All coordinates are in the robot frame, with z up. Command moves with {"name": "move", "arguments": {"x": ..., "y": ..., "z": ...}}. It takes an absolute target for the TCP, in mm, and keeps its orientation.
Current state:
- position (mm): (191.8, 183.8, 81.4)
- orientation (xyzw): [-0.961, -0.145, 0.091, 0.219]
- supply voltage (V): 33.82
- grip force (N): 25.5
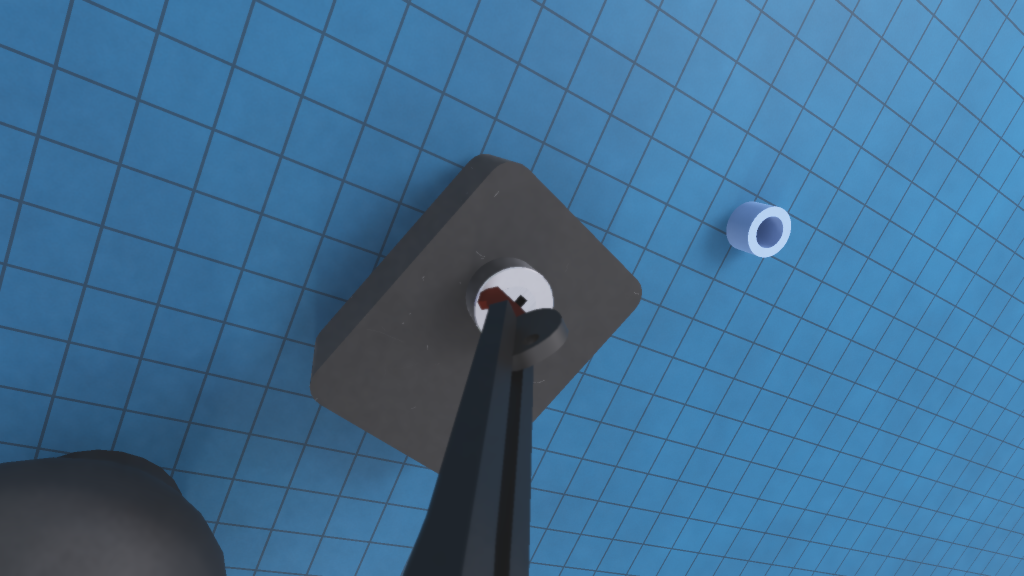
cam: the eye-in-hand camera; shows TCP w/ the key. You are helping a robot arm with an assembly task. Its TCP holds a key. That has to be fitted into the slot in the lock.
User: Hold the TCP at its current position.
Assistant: {"name": "move", "arguments": {"x": 191.8, "y": 183.8, "z": 81.4}}
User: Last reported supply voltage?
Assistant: 33.82 V
